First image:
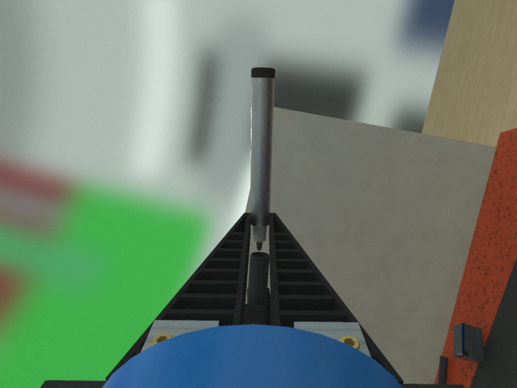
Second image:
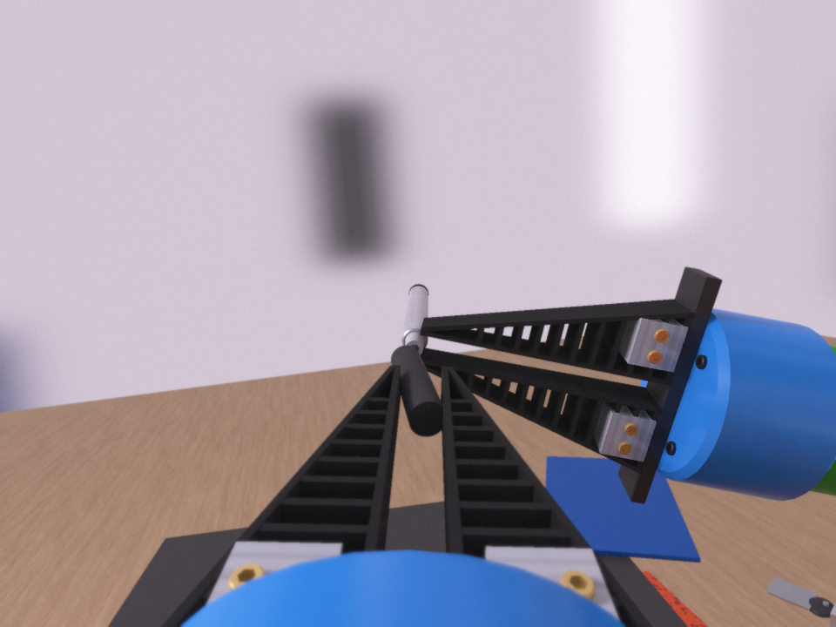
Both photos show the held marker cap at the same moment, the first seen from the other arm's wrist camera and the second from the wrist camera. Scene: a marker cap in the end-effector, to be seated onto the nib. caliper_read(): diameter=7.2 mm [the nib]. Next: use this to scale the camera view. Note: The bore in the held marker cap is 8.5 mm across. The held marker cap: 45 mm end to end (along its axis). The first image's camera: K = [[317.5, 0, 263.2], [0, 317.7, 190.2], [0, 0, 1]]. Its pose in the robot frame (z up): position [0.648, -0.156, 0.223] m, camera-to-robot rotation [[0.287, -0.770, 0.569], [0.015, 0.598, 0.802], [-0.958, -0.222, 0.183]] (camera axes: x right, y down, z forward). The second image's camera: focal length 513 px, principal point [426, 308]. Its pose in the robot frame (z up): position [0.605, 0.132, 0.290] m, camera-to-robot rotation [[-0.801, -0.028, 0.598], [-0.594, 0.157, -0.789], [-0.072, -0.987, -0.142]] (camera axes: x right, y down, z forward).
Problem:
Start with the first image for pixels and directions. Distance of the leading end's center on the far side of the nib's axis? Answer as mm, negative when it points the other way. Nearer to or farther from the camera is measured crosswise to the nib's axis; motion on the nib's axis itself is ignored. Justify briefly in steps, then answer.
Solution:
The first image: leading end at [259, 254], nib at [259, 249]
The second image: leading end at [405, 359], nib at [413, 354]
Let g be the gap along the axis, d the offset away from the first image's camera, and s the offset to the right in the first image
s ≈ 0.4 mm
In the first image it looks 2.6 mm out along the axis: 0.89 g - 0.46 d = 2.6
In the second image it looks -2.7 mm across the axis (right is positive): -1.0 d - 0.09 s = -2.7
Solving: g = 4.3 mm, d = 2.7 mm
Answer: +2.7
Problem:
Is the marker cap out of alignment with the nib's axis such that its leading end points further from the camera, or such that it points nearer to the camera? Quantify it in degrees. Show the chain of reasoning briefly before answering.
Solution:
Leading end at [259, 254]
20 mm back along its center line: [257, 290]
If it were straight, that would be at [259, 287]
The difference has a component of 3.7 px nearer to the camera
At about 1.09 px/mm, that's 3.7 / 1.09 = 3.4 mm
Its rear end leans asin(3.4 / 20) = 10° that way, so its leading end points further from the camera
Answer: Further, 10 degrees
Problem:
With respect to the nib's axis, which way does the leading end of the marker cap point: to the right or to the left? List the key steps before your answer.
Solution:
Leading end at [259, 254]
20 mm back along its center line: [257, 290]
If it were straight, that would be at [259, 287]
The difference has a component of 1.6 px to the left
At about 1.85 px/mm, that's 1.6 / 1.85 = 0.9 mm
Its rear end leans asin(0.9 / 20) = 3° that way, so its leading end points to the right
Answer: Right
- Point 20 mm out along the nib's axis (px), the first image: [258, 283]
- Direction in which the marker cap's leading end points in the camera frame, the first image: [0.07, -0.99, -0.12]
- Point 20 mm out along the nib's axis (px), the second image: [411, 377]
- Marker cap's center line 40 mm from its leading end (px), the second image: [424, 410]
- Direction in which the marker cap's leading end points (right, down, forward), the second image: [-0.17, -0.26, 0.95]
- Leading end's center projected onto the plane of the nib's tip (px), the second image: [406, 354]
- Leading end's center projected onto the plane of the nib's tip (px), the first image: [260, 247]
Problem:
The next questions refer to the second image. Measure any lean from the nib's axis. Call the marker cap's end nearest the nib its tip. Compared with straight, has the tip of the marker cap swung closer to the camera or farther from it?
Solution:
farther
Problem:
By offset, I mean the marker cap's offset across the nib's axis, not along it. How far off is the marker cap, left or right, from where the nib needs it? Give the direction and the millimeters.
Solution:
2.7 mm left
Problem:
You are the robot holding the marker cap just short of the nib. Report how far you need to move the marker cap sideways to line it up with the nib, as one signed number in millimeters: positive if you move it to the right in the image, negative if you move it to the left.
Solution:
+2.7 mm
